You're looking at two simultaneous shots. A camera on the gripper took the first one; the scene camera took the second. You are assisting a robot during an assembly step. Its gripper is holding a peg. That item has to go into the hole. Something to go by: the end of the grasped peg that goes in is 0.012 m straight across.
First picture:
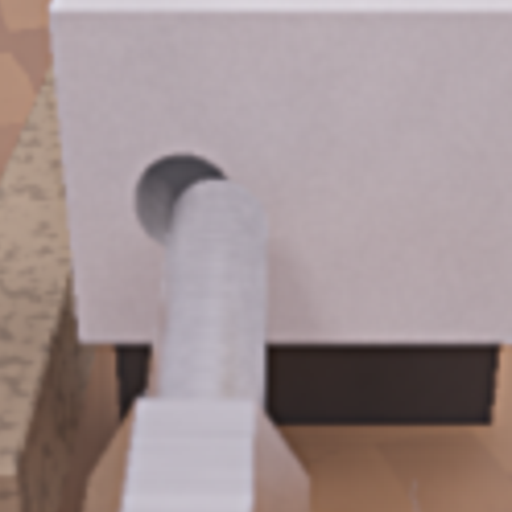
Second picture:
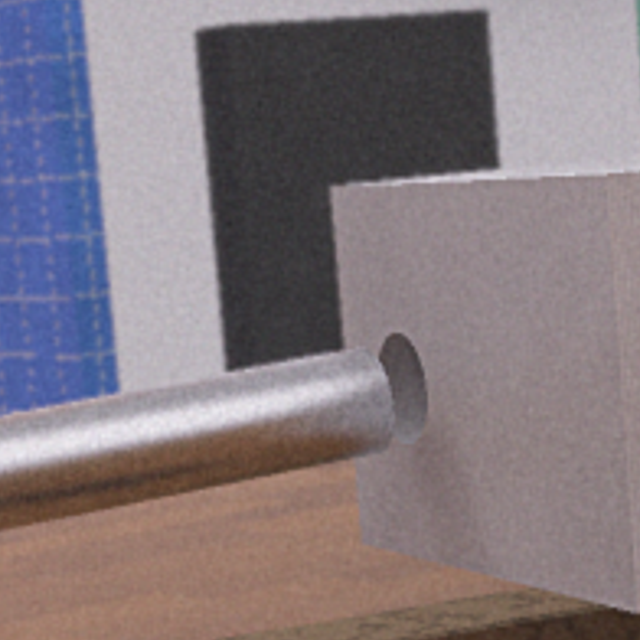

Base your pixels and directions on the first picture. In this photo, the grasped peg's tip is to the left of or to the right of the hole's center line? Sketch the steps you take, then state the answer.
Leading end at (218, 226), hole at (184, 203)
Gap along the axis ≈ 6.2 mm
Pushed straight in, it lands at (220, 206)
Its miss has a component of 36.2 px right
Scale that way ≈ 7.98 px/mm
Offset = 36.2 / 7.98 = 4.5 mm
=> right
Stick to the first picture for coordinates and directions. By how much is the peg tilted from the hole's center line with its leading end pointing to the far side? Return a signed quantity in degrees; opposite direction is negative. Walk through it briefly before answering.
If it were straight, the peg would be seen about 23° from end-on
It's seen about 27° from end-on
Its back end leans 27 - 23 = 4° to the far side, so its leading end points to the near side
=> -4
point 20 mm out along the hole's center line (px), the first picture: (175, 271)
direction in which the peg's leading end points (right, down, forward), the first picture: [0.01, -0.67, 0.74]
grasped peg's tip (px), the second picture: (370, 400)
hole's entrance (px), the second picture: (401, 388)
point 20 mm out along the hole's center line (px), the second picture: (240, 409)
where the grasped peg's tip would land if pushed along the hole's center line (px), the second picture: (419, 393)
